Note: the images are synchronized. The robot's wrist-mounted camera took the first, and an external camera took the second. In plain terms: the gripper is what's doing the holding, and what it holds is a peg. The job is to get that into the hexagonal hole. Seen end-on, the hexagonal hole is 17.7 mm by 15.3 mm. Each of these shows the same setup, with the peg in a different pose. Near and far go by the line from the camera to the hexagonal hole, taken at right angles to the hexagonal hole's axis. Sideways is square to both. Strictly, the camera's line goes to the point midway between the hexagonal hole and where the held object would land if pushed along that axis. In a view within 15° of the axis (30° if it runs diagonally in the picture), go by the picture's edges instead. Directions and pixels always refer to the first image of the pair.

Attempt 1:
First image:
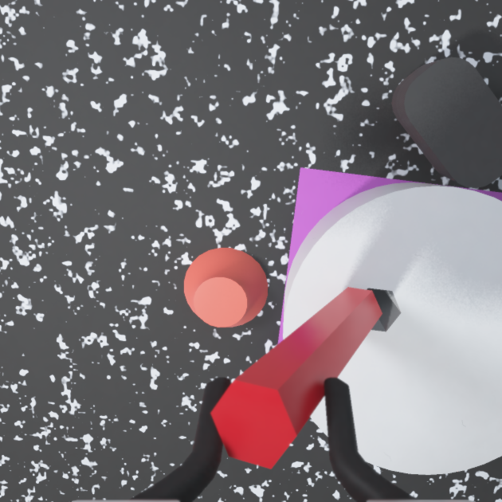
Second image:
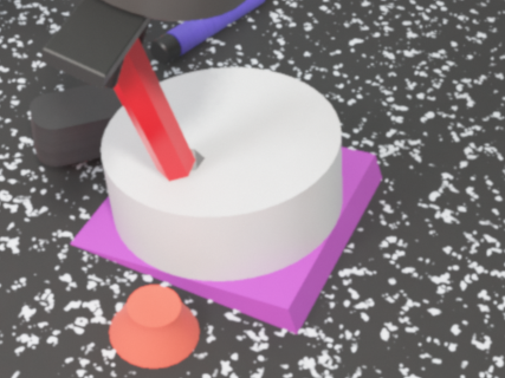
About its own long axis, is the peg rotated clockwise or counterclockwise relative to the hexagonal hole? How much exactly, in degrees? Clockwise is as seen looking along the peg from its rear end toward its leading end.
Counterclockwise, 3°
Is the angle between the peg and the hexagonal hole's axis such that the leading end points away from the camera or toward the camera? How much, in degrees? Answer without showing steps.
Away, 12°

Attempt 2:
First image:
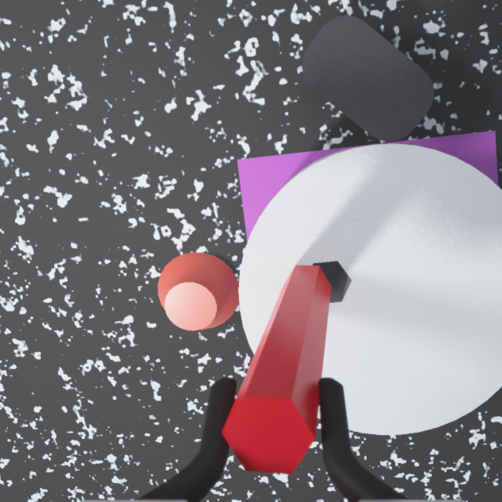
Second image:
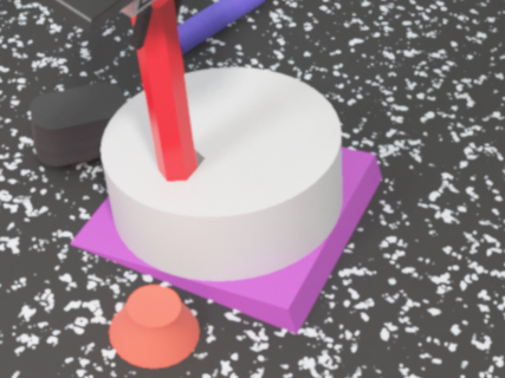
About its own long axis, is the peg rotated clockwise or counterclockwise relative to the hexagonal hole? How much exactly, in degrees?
Clockwise, 6°
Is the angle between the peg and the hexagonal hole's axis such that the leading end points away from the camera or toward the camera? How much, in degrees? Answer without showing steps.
Toward, 2°

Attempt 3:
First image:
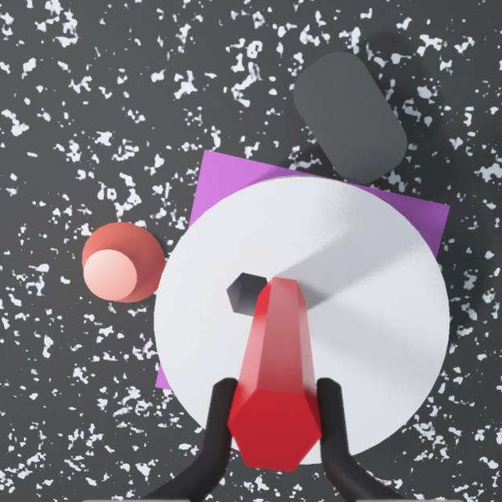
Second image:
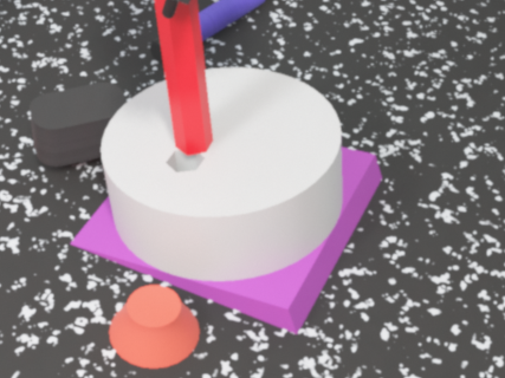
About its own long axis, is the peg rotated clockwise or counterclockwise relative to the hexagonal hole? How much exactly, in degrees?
Counterclockwise, 6°
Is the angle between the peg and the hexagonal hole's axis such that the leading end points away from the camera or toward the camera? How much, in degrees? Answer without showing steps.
0°
